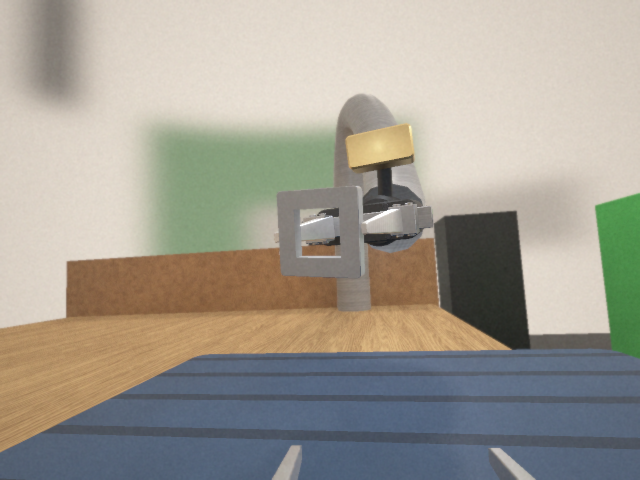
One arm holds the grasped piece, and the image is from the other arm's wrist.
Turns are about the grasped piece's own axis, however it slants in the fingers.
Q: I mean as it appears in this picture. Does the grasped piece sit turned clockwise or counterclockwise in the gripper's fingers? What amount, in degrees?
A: clockwise, 4°

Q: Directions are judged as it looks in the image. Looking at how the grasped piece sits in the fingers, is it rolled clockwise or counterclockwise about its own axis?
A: clockwise

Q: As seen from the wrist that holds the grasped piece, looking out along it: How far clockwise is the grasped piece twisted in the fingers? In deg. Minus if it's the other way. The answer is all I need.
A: -4

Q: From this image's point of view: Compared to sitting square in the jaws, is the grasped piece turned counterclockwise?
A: no
